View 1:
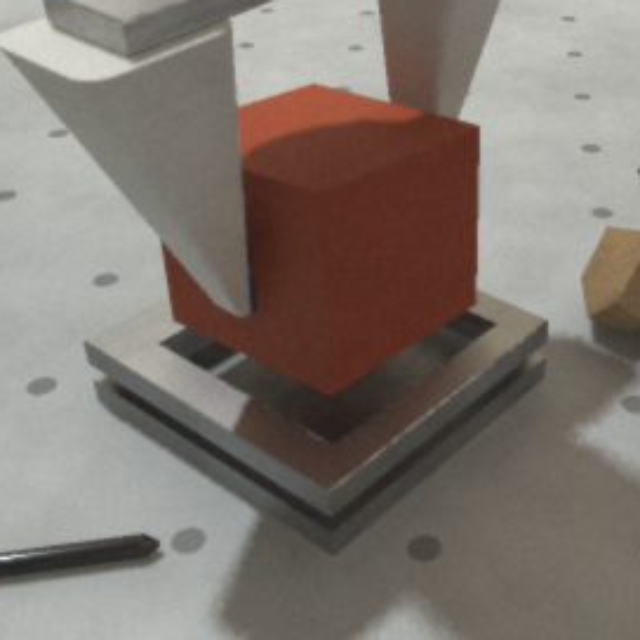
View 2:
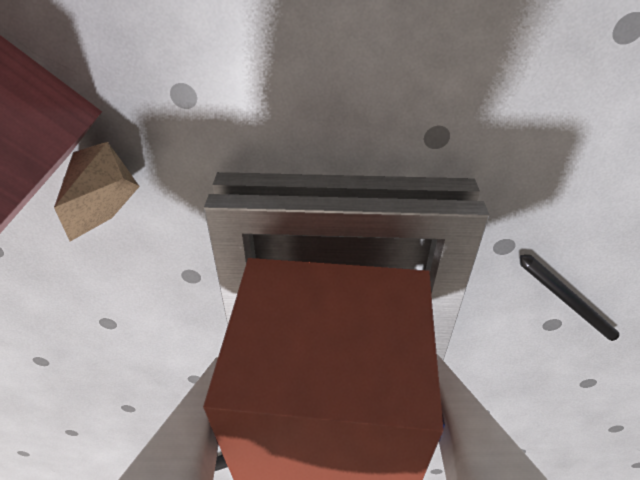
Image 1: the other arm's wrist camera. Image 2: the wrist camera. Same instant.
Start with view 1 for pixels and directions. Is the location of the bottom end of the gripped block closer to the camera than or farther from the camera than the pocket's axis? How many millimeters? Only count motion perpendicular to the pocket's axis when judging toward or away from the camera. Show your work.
View 1: leading end at [327, 313], pocket at [330, 333]
View 2: leading end at [336, 317], pocket at [339, 303]
Let g be the gap along the axis, d the offset away from view 1's camera, and s the offset to the right in view 1
s ≈ -0.4 mm
In view 1 it looks 5.1 mm out along the axis: 0.82 g + 0.57 d = 5.1
In view 2 it looks -1.1 mm across the axis (right is positive): -0.71 d - 0.71 s = -1.1
Solving: g = 4.9 mm, d = 1.9 mm
Answer: Farther, 1.9 mm

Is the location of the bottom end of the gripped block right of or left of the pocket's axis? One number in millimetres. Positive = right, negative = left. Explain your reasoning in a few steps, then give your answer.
Leading end at [327, 313], pocket at [330, 333]
Gap along the axis ≈ 4.8 mm
Pushed straight in, it lands at [329, 329]
Its miss has a component of 1.5 px left
Scale that way ≈ 4.02 px/mm
Offset = 1.5 / 4.02 = 0.4 mm
Answer: -0.4

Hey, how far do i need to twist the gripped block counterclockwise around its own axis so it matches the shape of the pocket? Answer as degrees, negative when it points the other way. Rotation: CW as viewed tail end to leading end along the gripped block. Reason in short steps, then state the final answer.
Across its leading end, its midline runs from [247, 356] to [396, 275]
Matched to the pocket, that would run from [246, 356] to [397, 276]
So it's rolled about 1° counterclockwise
Answer: -1

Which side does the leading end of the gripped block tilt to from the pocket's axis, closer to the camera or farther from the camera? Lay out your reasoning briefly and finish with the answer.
If it were straight, the gripped block would be seen about 56° from end-on
It's seen about 61° from end-on
Its tail end leans 61 - 56 = 5° farther from the camera, so its leading end points closer to the camera
Answer: Closer

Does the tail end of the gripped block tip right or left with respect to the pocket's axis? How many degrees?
Right, 1 degree

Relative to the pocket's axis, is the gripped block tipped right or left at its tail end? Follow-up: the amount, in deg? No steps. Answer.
Right, 1 degree
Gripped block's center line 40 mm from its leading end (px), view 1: [317, 158]
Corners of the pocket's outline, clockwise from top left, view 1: [167, 343], [328, 251], [488, 324], [333, 439]
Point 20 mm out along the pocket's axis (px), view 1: [325, 264]
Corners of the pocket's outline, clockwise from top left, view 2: [247, 237], [438, 243], [412, 355], [262, 350]
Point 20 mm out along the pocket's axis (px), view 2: [339, 353]
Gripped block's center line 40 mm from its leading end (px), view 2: [324, 439]
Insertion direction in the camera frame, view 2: [0.04, -0.66, 0.75]
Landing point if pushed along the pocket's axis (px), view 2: [336, 306]
